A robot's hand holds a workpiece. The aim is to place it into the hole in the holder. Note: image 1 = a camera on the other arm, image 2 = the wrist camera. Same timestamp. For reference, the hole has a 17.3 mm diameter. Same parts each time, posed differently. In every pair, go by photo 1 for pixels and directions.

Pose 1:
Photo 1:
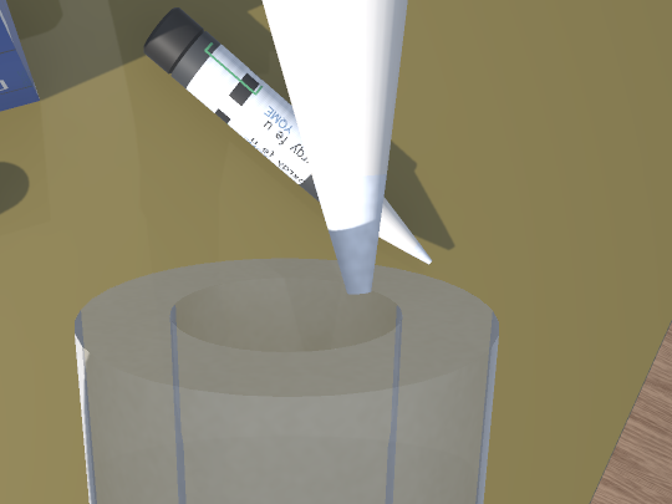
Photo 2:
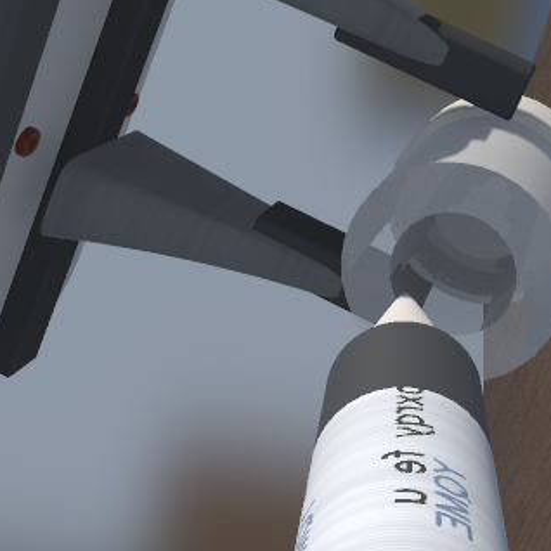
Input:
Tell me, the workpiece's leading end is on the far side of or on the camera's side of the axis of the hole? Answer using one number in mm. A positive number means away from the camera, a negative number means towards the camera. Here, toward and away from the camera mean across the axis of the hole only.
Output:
-4.0
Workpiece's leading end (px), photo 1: (359, 292)
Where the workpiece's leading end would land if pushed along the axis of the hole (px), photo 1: (358, 329)

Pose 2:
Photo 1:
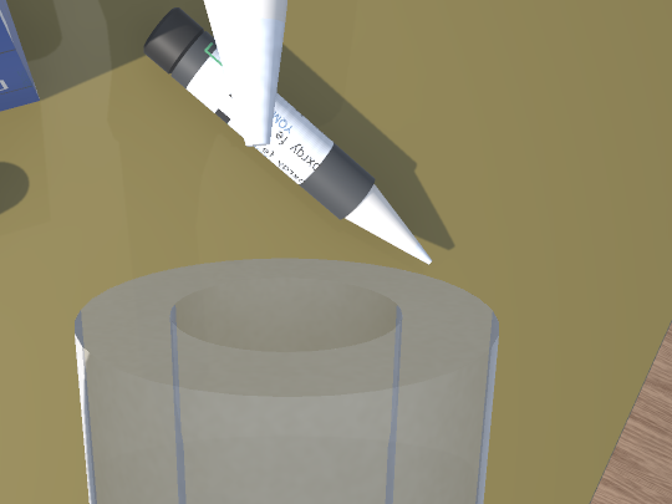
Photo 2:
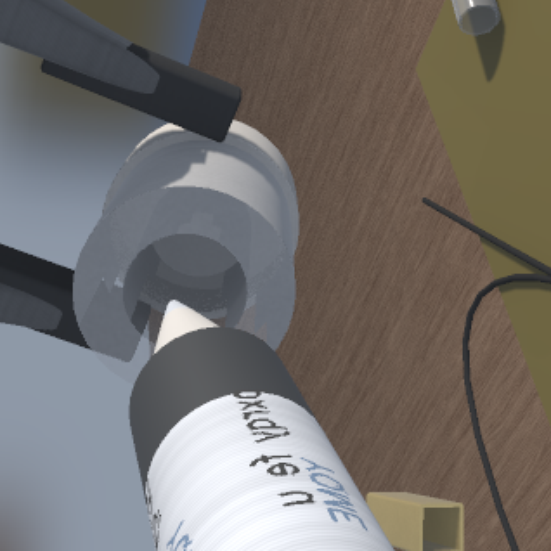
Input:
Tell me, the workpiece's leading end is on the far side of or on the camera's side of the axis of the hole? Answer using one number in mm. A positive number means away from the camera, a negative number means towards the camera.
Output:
-1.4
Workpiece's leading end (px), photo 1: (258, 145)
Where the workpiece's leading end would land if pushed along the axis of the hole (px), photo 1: (259, 315)

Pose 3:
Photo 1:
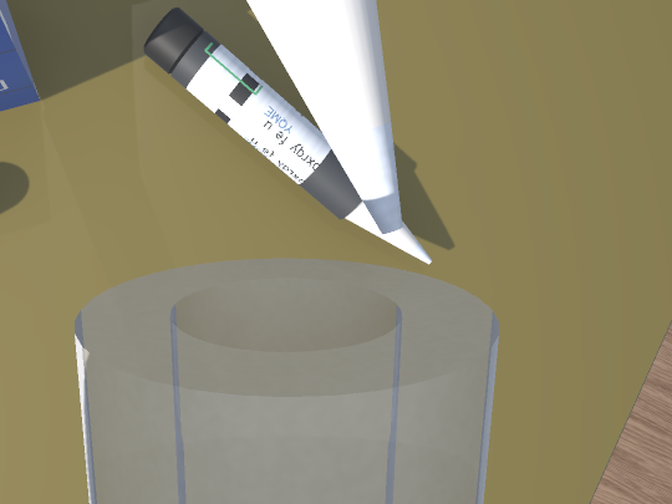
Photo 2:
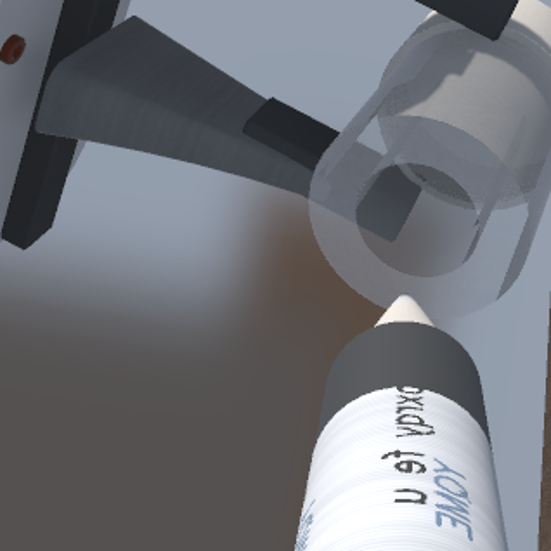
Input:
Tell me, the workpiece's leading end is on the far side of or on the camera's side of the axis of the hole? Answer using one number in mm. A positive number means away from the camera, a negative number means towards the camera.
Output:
4.1
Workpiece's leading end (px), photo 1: (392, 230)
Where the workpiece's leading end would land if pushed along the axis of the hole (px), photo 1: (389, 296)

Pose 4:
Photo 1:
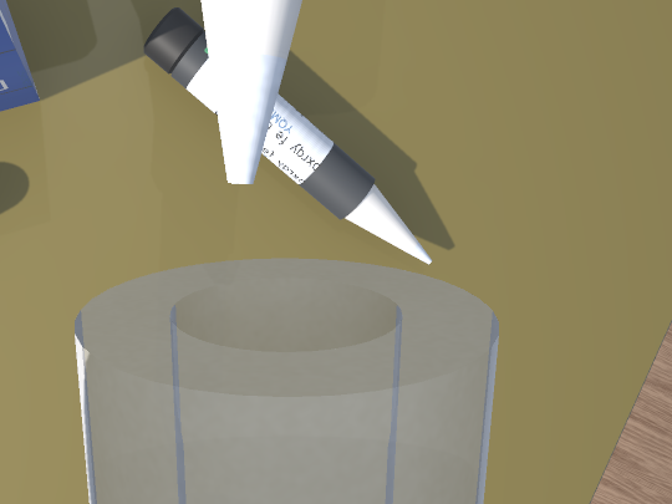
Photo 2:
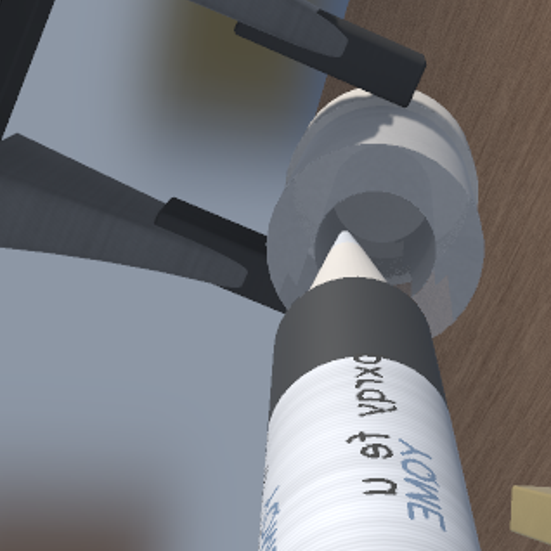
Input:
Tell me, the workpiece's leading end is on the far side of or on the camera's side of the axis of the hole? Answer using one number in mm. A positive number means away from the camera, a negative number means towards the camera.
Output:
-5.2
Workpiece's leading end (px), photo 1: (240, 183)
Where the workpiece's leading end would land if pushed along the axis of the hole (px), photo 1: (242, 333)
